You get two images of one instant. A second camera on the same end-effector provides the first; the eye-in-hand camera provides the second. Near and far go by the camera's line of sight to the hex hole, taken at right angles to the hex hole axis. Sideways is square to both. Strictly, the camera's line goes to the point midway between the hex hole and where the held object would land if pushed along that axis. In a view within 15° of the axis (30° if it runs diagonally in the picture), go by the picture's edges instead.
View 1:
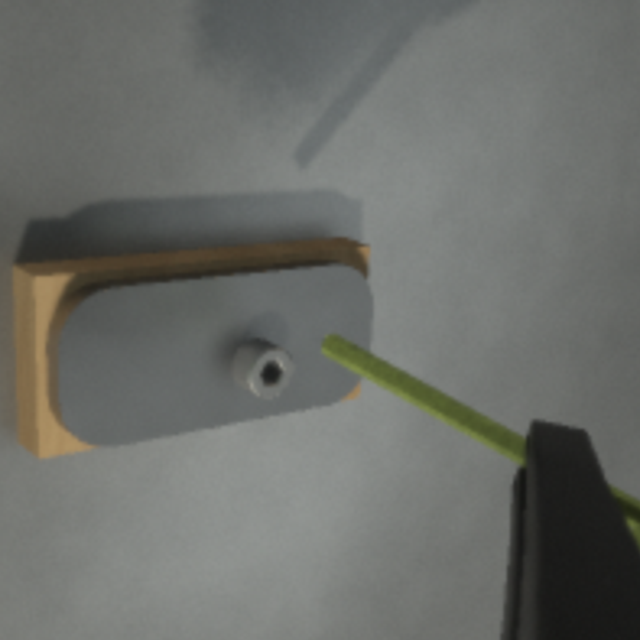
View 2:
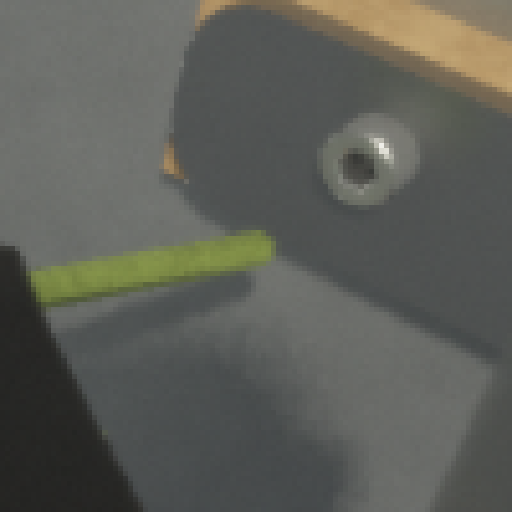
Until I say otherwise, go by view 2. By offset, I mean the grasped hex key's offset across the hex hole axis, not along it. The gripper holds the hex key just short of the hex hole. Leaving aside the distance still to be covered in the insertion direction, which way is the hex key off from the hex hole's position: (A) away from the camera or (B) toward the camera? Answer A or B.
A

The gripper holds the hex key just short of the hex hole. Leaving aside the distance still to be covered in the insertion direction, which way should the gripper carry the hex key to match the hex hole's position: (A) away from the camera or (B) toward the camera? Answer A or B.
B

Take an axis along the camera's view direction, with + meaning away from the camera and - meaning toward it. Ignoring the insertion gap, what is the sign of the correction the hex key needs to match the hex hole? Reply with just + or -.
-

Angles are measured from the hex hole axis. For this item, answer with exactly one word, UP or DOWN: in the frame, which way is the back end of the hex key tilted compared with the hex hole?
UP

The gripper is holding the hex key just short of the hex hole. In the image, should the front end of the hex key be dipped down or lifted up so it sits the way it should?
up
